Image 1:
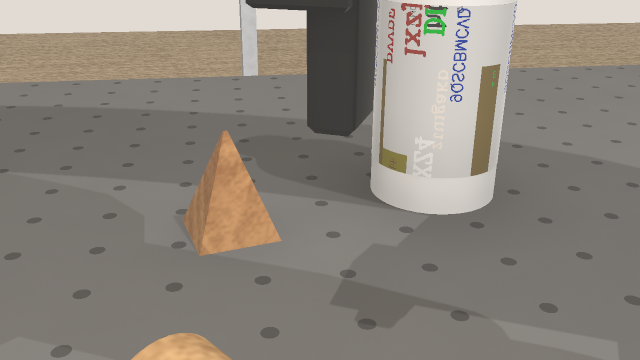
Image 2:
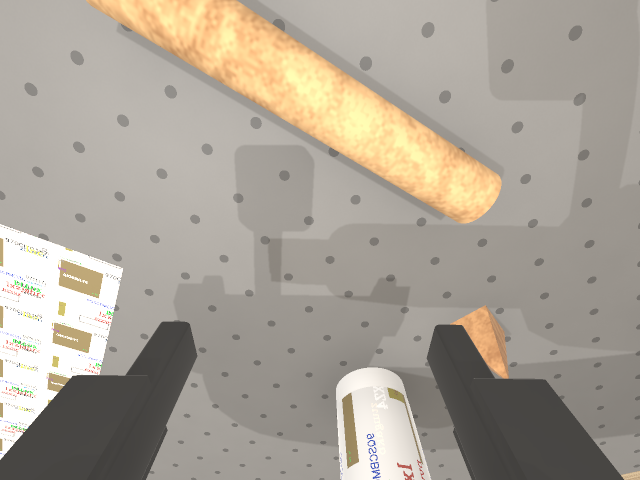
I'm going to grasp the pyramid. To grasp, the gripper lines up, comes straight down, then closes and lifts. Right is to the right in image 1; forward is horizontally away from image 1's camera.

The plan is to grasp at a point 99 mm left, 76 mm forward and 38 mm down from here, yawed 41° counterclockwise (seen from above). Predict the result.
It's held firmly, and lifts cleanly.

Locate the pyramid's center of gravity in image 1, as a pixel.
(229, 205)
